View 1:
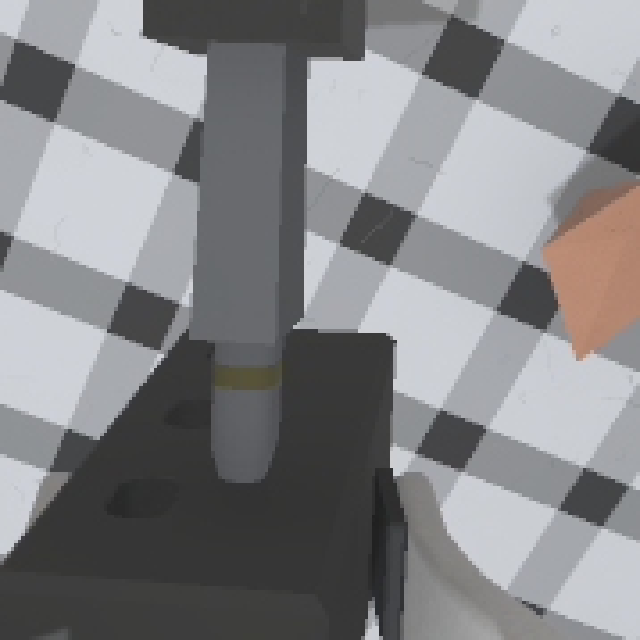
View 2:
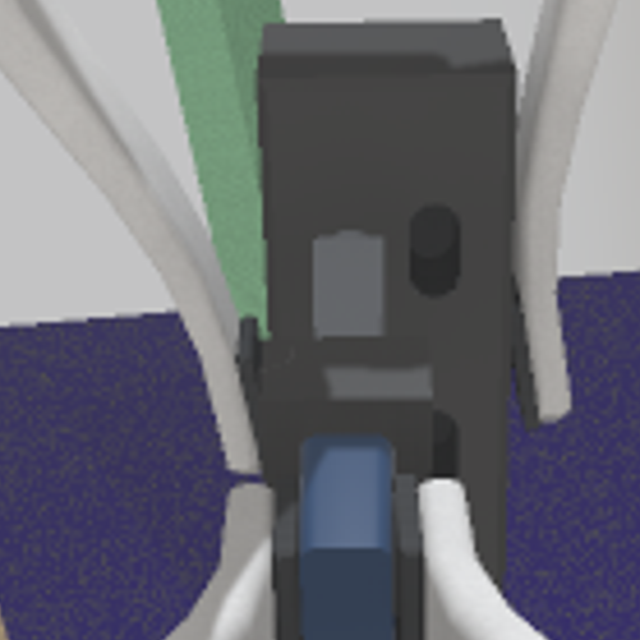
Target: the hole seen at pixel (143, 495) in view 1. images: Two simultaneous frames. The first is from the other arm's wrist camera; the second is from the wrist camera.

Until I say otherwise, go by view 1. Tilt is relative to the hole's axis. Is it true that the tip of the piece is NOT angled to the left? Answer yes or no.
no

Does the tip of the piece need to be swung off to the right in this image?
Yes.

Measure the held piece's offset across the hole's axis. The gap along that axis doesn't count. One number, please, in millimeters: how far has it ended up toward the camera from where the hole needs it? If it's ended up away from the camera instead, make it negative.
+2 mm

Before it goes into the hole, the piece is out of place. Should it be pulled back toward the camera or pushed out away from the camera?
Pushed out

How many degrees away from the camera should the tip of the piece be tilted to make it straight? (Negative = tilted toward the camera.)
7.3°

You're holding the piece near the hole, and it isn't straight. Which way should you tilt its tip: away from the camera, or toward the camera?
away

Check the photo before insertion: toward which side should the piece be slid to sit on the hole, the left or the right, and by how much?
The left, 10 mm

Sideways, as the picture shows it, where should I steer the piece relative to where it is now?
Further left

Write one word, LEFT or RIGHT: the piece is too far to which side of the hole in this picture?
RIGHT
